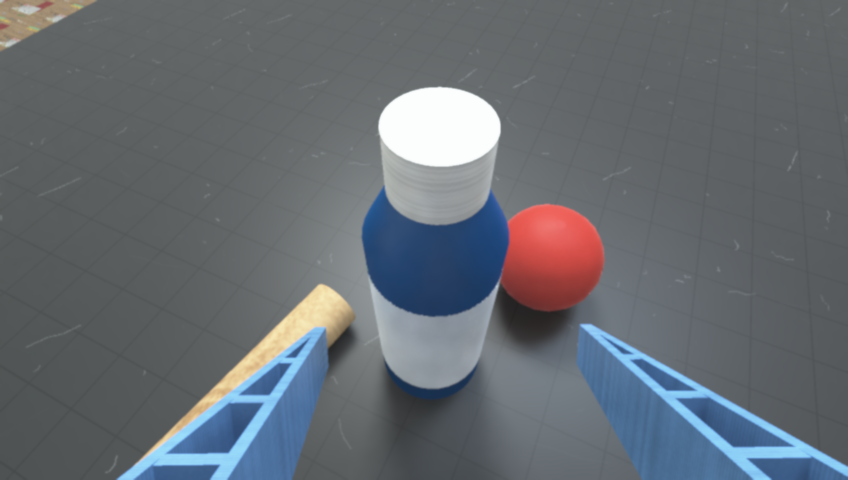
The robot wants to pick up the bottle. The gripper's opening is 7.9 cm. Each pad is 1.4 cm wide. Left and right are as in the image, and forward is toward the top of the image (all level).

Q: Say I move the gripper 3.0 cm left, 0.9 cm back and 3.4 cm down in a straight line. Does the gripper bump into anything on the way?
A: No
